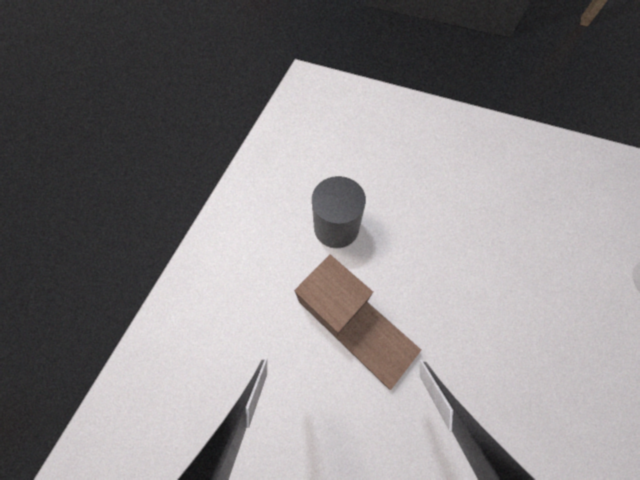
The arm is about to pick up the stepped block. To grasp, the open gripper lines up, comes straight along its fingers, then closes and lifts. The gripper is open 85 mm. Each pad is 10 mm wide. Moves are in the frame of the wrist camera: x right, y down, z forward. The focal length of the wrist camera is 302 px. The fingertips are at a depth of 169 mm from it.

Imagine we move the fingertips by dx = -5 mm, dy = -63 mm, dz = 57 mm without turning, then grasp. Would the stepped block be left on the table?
Yes

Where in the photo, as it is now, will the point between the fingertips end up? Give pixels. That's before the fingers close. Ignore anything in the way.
[331, 251]

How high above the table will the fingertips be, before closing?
57 mm

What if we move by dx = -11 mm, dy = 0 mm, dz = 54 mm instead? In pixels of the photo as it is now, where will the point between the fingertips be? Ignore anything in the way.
[322, 336]

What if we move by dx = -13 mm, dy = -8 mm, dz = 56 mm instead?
[320, 325]

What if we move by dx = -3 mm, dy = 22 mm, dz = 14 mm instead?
[336, 393]

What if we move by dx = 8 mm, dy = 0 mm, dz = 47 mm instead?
[349, 339]

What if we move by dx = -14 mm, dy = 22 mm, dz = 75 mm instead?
[318, 355]

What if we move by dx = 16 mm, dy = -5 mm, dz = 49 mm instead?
[360, 331]

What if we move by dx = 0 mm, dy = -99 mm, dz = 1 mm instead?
[343, 191]

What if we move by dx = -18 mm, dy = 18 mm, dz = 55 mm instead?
[313, 359]
